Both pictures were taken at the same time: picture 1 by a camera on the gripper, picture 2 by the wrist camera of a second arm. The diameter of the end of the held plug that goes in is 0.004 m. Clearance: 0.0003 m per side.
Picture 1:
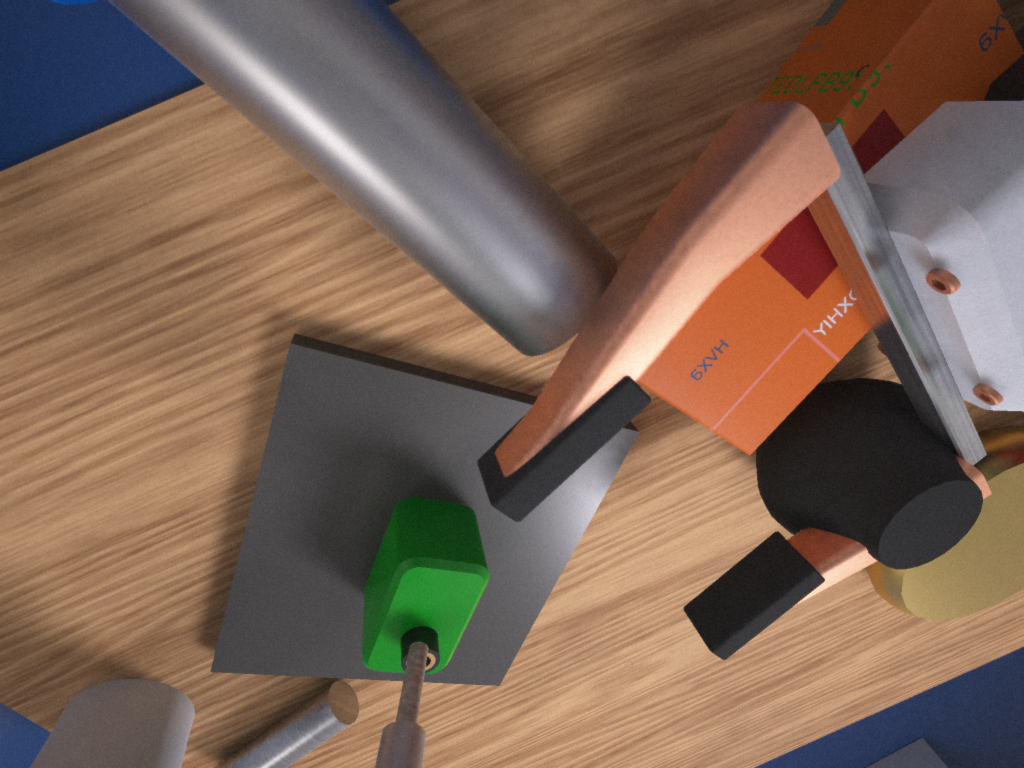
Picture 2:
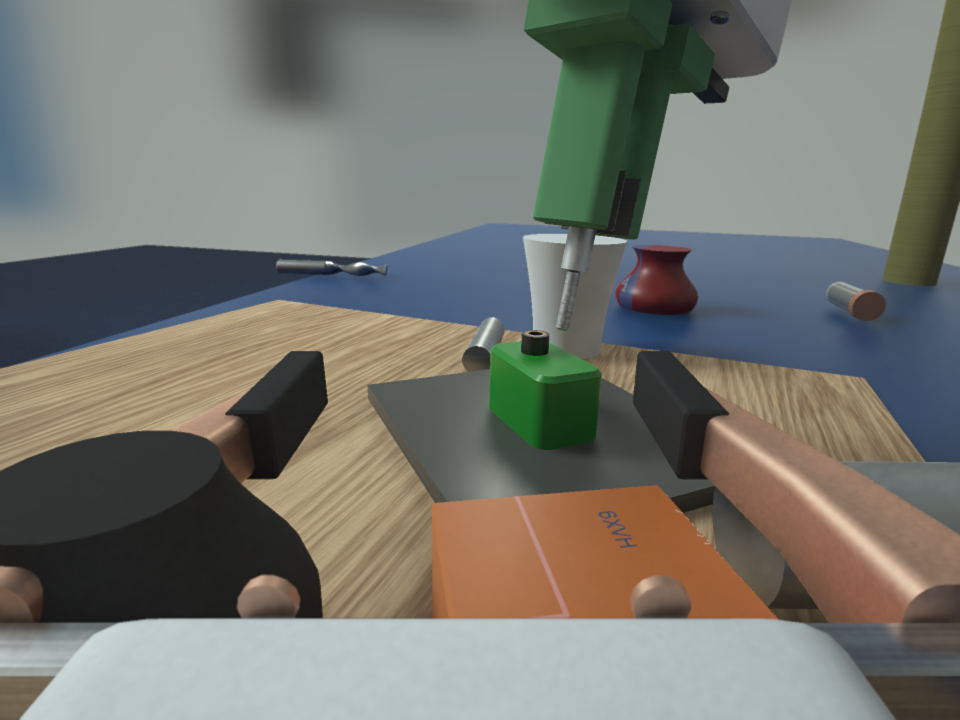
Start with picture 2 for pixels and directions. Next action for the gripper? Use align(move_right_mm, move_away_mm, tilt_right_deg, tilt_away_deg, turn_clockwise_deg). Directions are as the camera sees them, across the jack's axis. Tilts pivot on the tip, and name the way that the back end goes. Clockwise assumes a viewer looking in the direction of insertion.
align(-8.0, 6.2, -8, -9, 0)
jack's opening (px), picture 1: (420, 662)
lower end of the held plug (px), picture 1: (419, 645)
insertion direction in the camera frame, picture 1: [-0.21, -0.45, 0.87]
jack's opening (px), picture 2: (535, 333)
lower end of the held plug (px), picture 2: (562, 330)
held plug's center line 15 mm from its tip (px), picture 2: (572, 280)
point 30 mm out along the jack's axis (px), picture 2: (541, 236)
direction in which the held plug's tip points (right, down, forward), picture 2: [-0.18, 0.97, 0.16]
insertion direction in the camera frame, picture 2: [-0.03, 0.95, 0.31]
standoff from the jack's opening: 3 mm
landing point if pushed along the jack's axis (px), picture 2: (561, 340)
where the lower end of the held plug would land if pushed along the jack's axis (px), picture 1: (418, 632)
